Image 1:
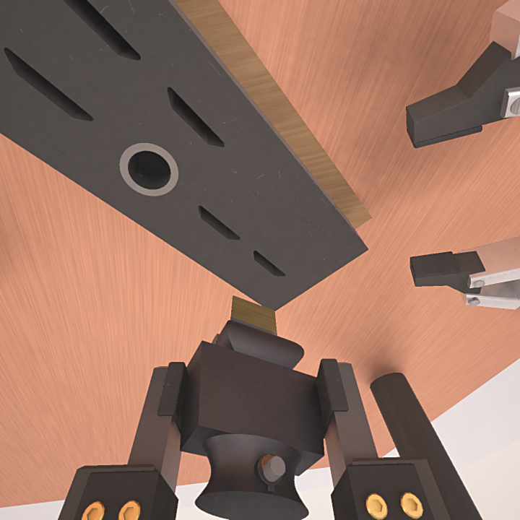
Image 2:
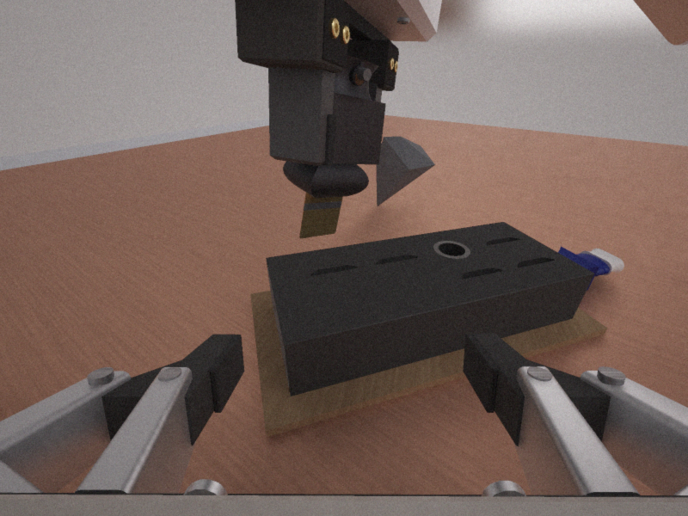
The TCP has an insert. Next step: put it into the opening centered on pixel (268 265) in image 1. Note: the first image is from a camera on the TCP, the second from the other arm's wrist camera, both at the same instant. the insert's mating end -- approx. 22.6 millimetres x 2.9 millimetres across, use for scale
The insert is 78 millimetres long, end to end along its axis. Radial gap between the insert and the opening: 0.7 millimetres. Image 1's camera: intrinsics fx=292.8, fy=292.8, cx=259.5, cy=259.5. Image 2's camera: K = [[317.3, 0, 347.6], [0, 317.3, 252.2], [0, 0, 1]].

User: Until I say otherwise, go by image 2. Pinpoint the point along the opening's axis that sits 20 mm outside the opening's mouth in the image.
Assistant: (333, 232)
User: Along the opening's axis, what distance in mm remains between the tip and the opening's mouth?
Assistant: 12 mm
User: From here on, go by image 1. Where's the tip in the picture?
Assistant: (252, 305)
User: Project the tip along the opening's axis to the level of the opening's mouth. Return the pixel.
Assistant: (249, 287)
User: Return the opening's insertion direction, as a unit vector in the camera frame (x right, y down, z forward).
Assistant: [-0.15, -0.65, 0.75]
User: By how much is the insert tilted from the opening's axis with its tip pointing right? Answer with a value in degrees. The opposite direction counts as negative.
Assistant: +6
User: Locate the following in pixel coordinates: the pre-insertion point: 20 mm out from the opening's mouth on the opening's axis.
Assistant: (276, 296)
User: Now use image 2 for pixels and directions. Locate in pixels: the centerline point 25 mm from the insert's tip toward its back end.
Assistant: (324, 187)
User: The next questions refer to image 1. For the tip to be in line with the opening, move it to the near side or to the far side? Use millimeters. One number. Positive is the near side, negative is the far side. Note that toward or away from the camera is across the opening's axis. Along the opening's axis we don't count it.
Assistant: +12
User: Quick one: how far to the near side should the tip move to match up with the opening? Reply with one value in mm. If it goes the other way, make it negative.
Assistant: +12
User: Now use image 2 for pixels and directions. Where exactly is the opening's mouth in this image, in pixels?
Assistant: (333, 269)
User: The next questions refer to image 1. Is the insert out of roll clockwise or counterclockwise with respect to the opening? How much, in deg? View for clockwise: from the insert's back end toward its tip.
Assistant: 22° counterclockwise
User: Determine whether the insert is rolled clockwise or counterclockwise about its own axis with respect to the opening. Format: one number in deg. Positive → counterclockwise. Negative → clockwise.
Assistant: +22
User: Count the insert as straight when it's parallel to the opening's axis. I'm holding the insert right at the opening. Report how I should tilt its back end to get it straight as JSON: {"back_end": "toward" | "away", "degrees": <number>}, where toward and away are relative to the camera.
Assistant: {"back_end": "away", "degrees": 10}
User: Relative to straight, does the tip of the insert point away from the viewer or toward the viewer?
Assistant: away
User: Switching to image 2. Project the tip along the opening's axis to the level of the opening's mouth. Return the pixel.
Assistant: (317, 254)
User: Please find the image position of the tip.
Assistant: (316, 234)
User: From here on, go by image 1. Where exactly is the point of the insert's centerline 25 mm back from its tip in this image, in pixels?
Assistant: (253, 345)
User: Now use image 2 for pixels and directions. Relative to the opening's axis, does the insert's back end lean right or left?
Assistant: Right
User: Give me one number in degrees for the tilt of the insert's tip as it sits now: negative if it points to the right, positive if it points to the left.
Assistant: +11°
